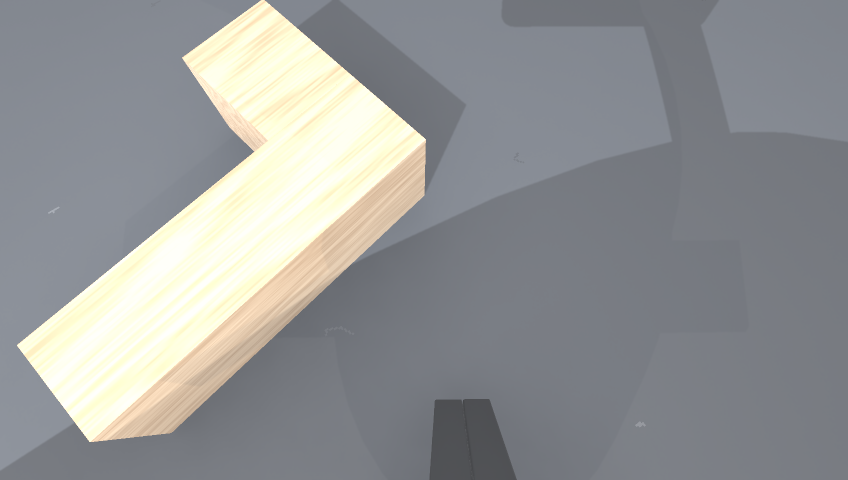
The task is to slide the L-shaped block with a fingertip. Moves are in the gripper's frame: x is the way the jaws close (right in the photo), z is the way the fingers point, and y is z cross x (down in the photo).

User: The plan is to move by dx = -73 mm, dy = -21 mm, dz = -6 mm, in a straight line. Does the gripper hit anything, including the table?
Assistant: Yes.
